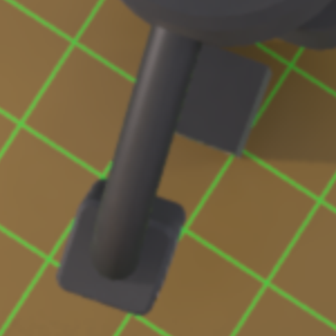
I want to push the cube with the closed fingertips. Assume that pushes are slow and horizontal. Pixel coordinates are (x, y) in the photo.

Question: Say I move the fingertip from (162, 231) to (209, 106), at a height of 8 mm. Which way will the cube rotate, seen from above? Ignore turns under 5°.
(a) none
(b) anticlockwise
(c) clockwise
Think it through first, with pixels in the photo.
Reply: In the photo, it goes mostly up.
The center of mass is at (210, 97).
The push's line passes through the center of mass.
Pushing up, through the center of mass, slides it with almost no turn.
Answer: a
